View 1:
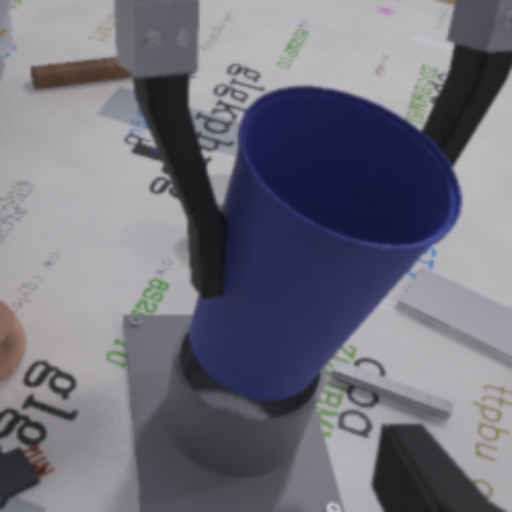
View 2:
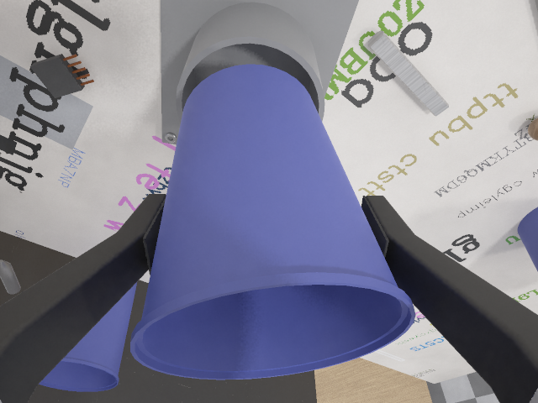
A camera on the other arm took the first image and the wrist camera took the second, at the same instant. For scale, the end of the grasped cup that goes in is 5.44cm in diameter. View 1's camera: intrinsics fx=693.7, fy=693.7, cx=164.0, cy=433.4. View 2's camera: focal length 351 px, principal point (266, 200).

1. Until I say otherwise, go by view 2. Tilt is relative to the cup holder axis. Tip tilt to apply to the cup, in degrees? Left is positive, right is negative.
-7°
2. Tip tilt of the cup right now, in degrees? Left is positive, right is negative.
+7°
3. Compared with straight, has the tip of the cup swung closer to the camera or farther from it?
closer
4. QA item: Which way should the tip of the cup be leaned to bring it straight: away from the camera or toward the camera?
The tip should be leaned 5° away from the camera.
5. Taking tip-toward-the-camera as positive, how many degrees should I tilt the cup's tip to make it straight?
-5 degrees
